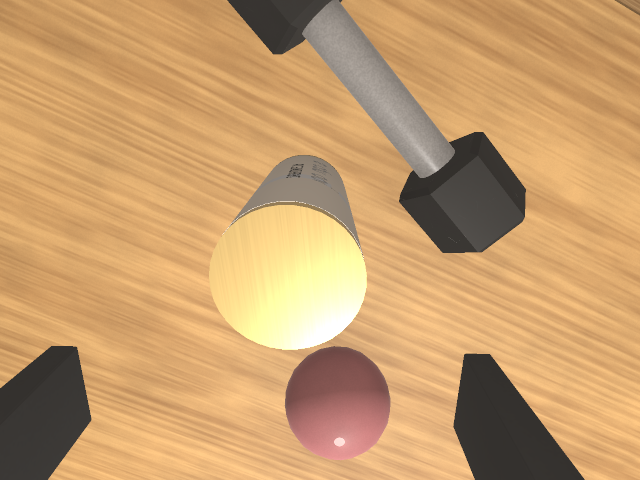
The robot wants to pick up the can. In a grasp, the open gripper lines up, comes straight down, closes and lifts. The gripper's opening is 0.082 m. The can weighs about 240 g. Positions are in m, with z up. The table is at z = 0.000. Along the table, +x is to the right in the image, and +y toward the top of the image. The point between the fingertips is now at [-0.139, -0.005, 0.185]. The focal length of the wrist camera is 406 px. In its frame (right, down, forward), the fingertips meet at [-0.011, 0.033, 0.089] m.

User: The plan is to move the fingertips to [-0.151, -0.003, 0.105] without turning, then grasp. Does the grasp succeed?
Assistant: Yes.

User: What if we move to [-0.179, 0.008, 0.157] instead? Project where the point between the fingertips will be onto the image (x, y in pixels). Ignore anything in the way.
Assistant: [133, 281]

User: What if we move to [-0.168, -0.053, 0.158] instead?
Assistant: [196, 457]

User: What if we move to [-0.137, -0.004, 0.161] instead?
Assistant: [288, 330]

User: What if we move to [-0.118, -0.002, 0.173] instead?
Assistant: [359, 348]

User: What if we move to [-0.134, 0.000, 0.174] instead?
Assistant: [295, 345]

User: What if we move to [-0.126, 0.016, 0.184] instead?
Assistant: [327, 304]

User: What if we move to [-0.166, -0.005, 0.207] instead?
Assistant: [92, 475]
